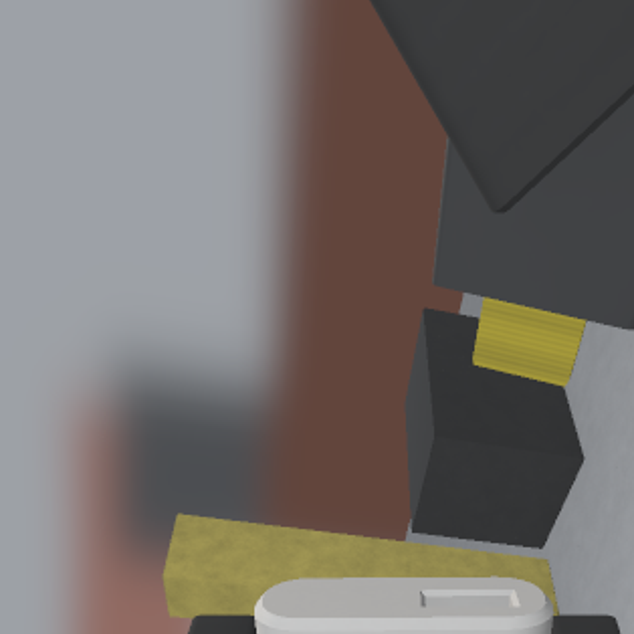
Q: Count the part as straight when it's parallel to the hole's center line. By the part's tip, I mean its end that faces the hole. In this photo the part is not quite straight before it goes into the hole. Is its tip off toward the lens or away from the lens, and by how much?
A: Away from the lens, 11°

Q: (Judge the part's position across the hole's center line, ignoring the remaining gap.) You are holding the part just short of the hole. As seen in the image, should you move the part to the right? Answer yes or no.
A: No

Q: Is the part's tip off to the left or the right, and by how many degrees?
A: The left, 9°
